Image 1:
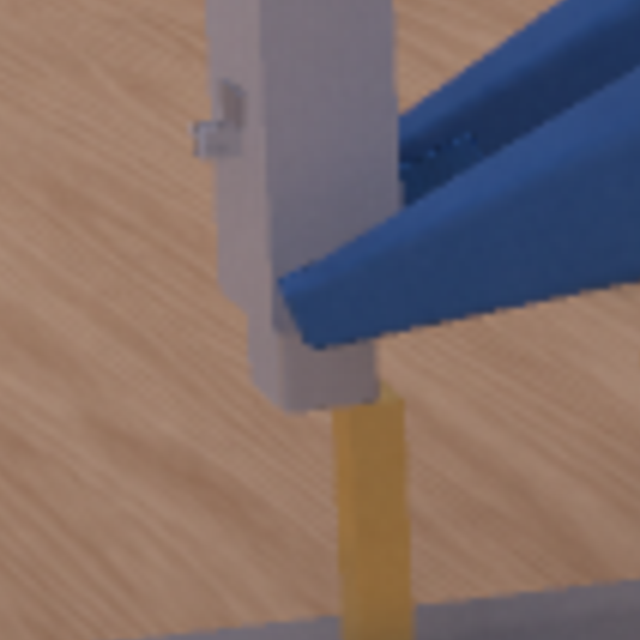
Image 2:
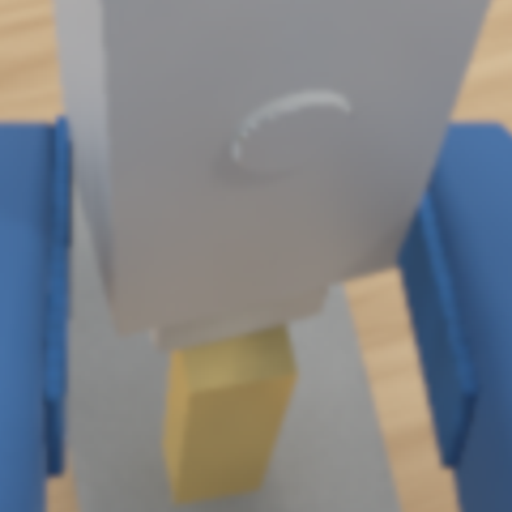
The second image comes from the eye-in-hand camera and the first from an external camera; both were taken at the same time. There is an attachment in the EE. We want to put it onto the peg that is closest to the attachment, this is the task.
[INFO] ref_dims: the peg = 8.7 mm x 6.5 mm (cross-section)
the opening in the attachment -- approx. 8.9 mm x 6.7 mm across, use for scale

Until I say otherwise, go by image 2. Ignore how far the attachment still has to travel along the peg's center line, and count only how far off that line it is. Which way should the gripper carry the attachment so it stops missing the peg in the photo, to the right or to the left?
It should carry it to the right.
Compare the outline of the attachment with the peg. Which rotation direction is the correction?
Clockwise
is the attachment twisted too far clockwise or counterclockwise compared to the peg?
counterclockwise
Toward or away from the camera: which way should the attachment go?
Toward the camera
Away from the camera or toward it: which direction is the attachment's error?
Away from the camera.
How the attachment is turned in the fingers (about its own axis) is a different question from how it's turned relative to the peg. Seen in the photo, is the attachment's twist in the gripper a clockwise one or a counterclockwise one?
It's a counterclockwise twist.
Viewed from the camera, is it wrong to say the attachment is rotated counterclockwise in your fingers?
No
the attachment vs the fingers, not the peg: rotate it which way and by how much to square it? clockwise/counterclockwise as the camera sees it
clockwise, 14°
